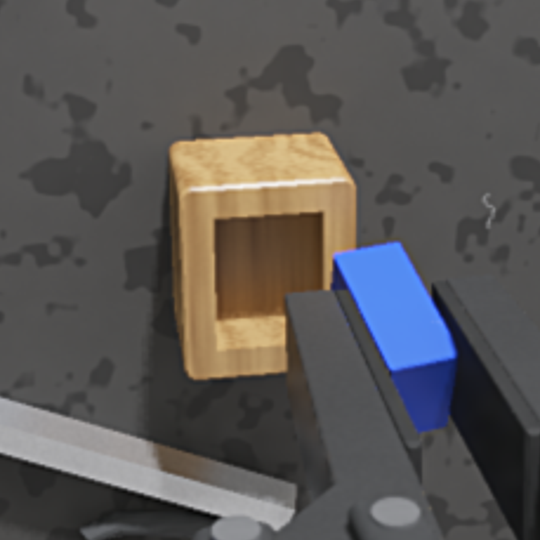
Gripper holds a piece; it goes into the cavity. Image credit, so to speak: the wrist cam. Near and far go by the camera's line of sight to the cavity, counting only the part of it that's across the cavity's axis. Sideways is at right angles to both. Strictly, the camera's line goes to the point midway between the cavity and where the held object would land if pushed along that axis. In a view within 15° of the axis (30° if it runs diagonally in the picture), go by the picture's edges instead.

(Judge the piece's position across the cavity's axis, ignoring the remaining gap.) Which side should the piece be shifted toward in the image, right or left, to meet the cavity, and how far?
Left, 11.9 mm
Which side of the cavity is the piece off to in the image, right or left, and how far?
Right, 11.9 mm
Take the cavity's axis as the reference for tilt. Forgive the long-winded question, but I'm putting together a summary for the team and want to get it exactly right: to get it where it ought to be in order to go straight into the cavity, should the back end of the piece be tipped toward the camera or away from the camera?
Toward
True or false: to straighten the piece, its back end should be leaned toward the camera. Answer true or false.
true
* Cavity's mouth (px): (270, 281)
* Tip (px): (361, 283)
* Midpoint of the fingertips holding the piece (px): (390, 335)
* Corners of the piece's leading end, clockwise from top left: (333, 253), (397, 241), (388, 312), (325, 324)
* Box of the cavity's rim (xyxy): [212, 211, 325, 350]
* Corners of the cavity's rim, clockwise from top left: (212, 218), (324, 211), (325, 341), (216, 350)
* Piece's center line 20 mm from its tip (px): (414, 389)
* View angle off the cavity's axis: 26 degrees
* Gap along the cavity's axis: 0.32 cm
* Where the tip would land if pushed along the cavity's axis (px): (356, 274)
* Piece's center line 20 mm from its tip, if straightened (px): (394, 348)
